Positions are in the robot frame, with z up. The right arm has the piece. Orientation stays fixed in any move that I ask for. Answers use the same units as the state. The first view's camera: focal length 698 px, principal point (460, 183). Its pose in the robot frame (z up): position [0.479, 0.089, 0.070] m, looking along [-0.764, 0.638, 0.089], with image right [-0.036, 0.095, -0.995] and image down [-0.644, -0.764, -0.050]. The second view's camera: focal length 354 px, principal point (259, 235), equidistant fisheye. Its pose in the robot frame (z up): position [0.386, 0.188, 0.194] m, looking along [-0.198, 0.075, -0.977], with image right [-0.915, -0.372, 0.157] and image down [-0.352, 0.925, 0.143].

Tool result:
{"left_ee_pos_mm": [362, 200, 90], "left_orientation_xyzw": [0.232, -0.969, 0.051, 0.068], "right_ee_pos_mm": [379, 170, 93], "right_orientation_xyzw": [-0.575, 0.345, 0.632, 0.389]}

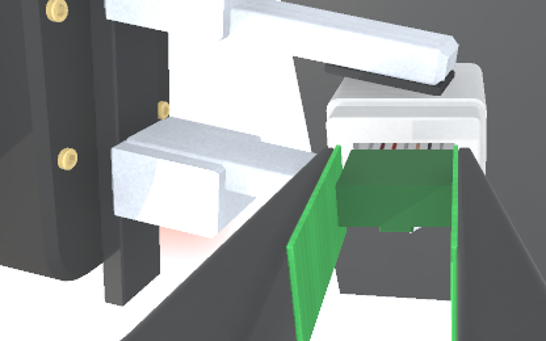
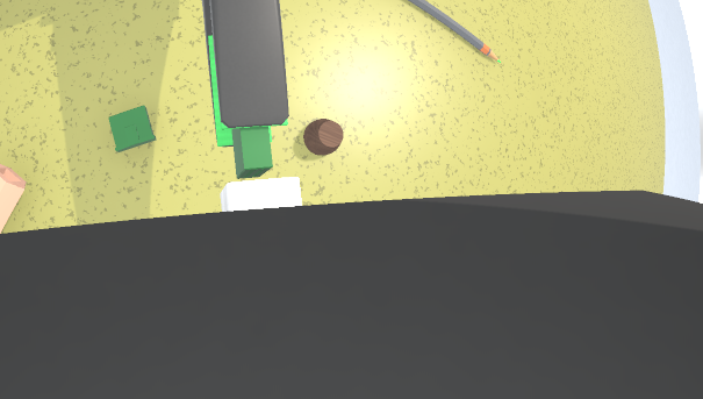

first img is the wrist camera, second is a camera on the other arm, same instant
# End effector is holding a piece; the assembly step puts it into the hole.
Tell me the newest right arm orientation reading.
[-0.575, 0.345, 0.632, 0.389]

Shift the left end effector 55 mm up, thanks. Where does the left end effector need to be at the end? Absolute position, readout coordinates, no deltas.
[362, 200, 145]
